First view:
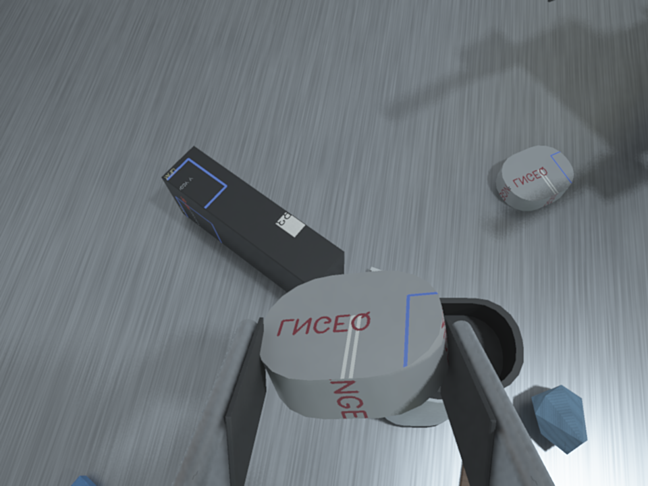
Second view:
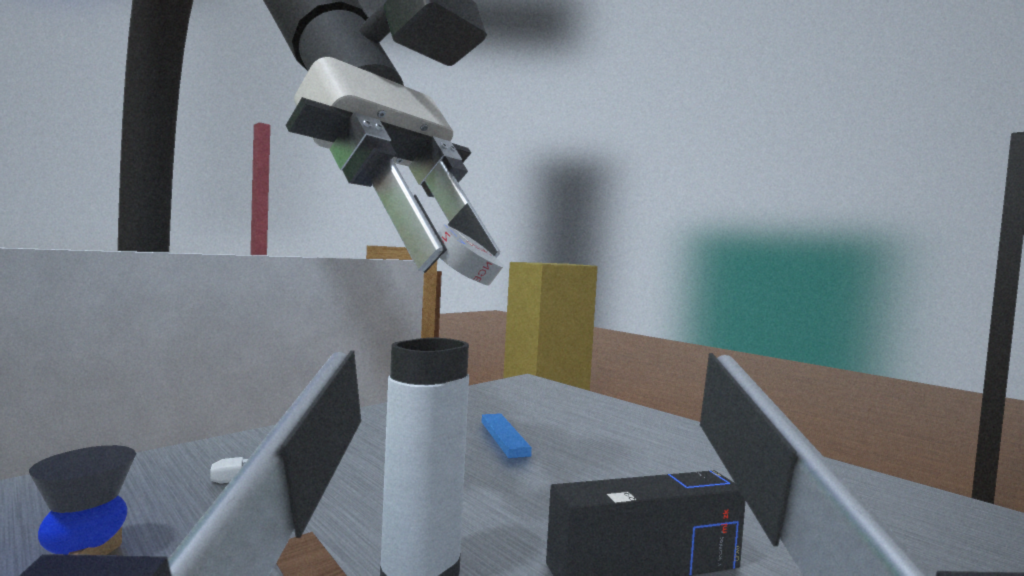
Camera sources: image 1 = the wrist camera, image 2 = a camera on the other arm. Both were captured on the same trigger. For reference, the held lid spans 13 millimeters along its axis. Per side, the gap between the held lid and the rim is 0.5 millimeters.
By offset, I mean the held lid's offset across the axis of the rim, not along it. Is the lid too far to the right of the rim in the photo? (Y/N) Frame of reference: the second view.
Y

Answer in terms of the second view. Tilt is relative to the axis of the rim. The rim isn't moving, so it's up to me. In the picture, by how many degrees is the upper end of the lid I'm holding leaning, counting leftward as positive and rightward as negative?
-32°

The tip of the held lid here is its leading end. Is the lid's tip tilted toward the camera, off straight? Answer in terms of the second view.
No.

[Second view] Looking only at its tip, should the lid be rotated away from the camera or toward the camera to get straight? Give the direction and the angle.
Toward the camera, 11°

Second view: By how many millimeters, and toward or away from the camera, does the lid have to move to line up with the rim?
32.6 mm toward the camera.

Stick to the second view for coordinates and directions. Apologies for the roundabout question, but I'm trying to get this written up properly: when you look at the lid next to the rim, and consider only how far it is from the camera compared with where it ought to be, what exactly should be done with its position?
Move it closer to the camera
